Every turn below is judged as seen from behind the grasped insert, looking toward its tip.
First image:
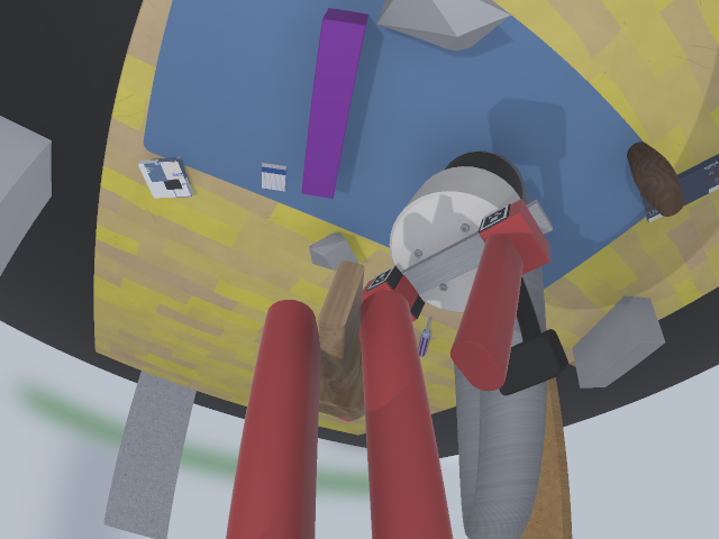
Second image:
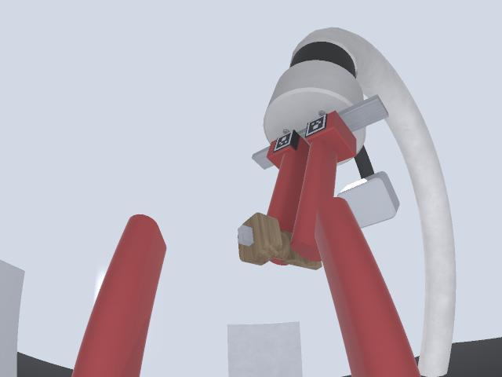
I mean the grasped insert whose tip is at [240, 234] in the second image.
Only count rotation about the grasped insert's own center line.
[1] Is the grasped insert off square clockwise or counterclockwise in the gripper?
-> clockwise

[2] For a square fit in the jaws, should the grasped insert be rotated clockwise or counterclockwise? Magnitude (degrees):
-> counterclockwise, 18°
